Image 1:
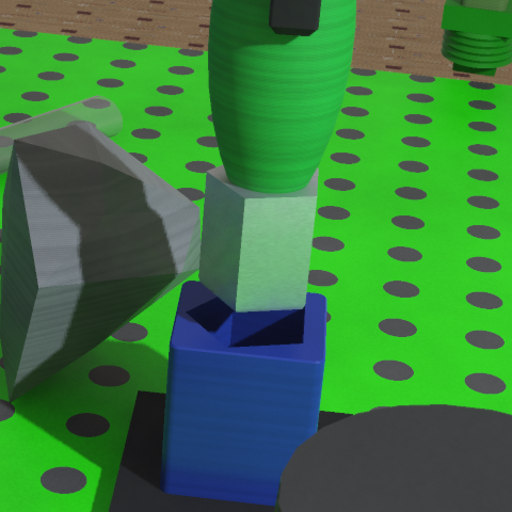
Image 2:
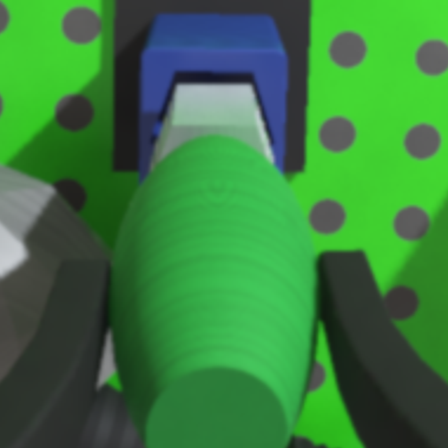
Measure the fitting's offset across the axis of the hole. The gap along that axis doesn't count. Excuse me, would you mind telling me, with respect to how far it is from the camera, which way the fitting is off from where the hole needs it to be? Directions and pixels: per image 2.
Too near the camera
